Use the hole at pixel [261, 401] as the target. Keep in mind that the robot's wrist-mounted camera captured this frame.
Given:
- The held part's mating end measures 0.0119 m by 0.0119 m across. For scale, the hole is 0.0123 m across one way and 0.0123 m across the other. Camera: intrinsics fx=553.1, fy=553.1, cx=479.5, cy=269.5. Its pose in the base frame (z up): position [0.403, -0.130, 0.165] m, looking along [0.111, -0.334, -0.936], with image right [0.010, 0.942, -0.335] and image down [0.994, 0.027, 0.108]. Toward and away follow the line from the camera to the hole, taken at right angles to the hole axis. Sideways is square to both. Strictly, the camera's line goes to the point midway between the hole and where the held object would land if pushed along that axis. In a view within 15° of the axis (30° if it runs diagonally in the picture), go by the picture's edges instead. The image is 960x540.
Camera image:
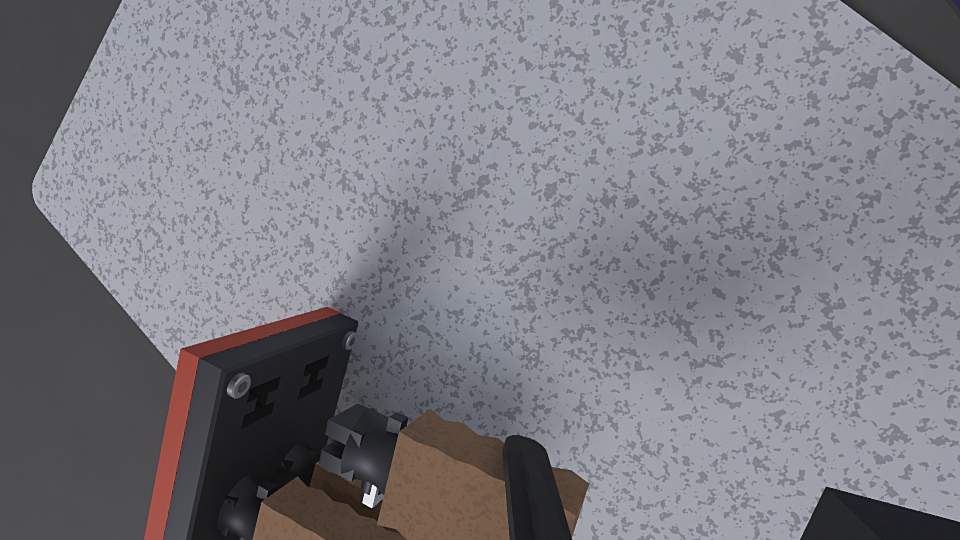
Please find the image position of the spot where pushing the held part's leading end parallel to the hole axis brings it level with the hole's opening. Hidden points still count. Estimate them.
(241, 383)

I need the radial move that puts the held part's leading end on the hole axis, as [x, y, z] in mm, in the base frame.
[8.6, -2.9, -9.9]

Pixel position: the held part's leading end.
(338, 432)

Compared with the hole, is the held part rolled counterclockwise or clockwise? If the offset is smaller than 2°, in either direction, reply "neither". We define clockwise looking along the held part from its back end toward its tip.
neither

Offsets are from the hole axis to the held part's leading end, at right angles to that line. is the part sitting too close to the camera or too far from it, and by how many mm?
too close to the camera, 13.3 mm

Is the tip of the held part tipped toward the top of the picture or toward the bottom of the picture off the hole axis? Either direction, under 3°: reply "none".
none

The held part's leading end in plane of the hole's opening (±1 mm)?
no

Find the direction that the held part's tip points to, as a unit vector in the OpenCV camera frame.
[-0.90, -0.30, 0.33]

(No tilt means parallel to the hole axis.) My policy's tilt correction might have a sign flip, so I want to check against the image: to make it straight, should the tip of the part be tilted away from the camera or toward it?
The tip should be tilted toward the camera.

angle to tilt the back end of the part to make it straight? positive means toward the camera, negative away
-3°

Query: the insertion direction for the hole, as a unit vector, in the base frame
[-0.31, -0.95, 0.00]

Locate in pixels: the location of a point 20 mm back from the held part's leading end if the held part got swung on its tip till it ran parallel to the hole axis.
(408, 468)

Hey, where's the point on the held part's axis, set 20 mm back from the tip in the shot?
(408, 466)

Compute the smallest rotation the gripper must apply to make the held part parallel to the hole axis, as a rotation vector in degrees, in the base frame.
[-2, 1, -3]

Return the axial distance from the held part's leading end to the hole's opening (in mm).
30.3
